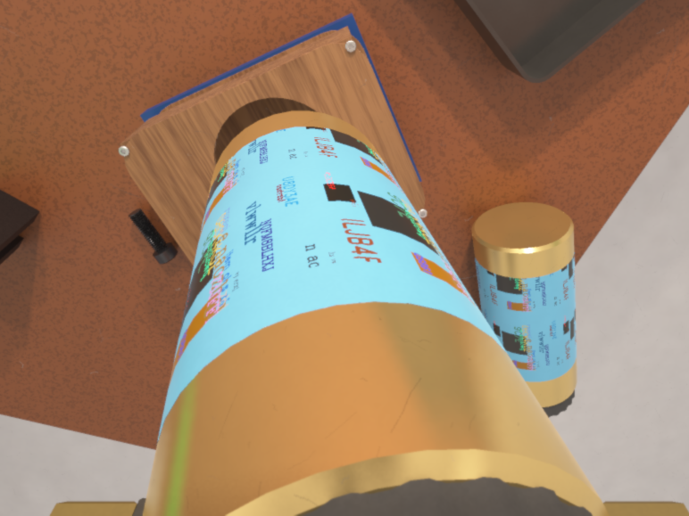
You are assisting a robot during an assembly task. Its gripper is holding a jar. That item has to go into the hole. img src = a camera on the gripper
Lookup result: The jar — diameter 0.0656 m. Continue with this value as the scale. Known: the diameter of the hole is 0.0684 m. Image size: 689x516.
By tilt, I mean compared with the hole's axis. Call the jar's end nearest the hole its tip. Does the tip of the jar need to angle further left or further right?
Further right

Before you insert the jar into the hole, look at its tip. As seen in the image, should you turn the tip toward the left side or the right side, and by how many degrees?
The right side, 7 degrees

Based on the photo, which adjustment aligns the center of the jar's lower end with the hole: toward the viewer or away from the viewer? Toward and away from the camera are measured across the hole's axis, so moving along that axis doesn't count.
Away

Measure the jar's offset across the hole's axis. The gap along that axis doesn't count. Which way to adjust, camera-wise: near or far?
Far.

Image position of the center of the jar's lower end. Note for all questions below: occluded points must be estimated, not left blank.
[301, 194]

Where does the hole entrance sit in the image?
[278, 160]

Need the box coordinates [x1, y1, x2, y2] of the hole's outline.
[214, 97, 341, 216]

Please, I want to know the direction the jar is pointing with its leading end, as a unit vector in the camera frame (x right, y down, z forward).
[-0.18, -0.42, 0.89]

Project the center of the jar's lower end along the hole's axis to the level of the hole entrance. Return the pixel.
[308, 129]
